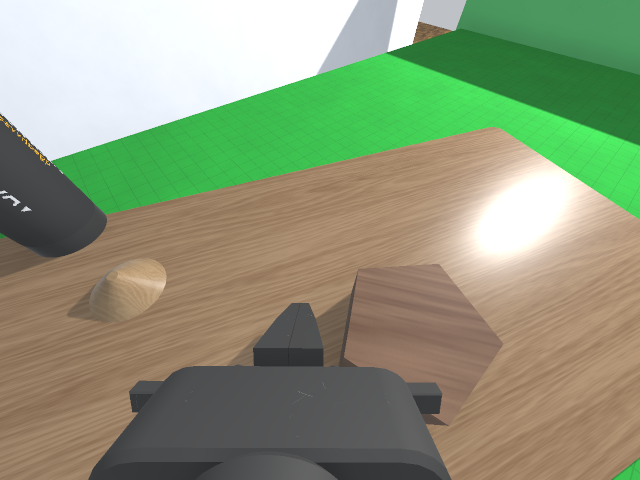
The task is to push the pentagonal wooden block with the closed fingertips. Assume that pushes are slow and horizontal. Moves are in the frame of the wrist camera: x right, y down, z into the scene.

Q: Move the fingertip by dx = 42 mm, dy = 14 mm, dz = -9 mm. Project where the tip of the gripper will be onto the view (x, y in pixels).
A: (368, 338)

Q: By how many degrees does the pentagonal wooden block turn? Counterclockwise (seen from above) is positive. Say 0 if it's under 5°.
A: 27
